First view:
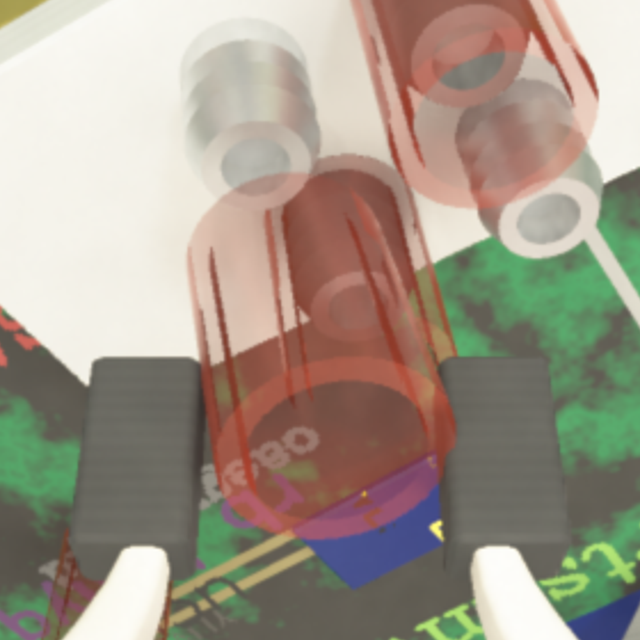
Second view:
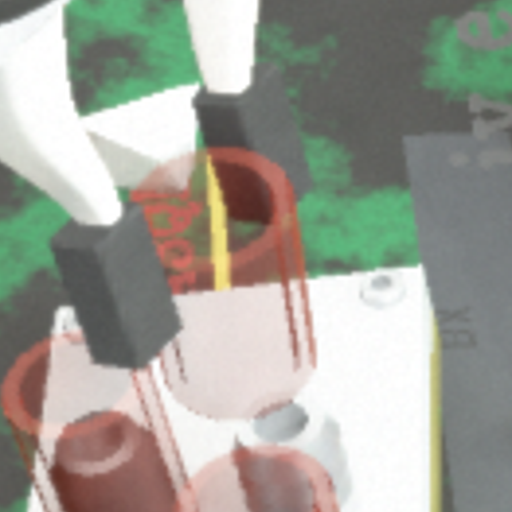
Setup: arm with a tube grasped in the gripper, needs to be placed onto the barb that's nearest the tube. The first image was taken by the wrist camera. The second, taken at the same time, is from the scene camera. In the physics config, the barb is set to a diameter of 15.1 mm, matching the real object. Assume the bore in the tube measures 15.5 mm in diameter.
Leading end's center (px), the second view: [239, 360]
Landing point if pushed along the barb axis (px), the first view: [273, 182]
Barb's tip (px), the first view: [256, 167]

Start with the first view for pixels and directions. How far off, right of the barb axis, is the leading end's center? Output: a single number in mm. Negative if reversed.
2

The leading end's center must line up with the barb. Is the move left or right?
Left
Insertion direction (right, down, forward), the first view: [-0.12, -0.73, 0.67]

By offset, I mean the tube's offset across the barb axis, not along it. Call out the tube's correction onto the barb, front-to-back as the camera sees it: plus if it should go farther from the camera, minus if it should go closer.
-2 mm

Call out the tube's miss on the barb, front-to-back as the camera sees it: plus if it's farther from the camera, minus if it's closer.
+2 mm
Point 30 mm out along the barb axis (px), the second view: [233, 257]
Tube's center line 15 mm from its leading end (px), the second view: [225, 285]
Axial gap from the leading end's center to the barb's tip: 13 mm

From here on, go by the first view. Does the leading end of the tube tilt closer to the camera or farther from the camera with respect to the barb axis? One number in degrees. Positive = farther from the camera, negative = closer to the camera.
7.4

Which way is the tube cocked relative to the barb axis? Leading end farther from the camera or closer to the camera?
Farther
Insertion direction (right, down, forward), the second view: [0.22, 0.64, 0.74]
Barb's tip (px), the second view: [280, 422]

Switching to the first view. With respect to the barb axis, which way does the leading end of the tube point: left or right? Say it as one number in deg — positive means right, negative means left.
-3.6

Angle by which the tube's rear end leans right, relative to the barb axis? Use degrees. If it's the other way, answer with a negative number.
3.6
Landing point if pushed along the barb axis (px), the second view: [259, 427]
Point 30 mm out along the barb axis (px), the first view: [283, 370]
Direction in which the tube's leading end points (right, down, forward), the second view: [0.14, 0.56, 0.82]
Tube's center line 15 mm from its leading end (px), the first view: [309, 349]
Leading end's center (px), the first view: [285, 259]
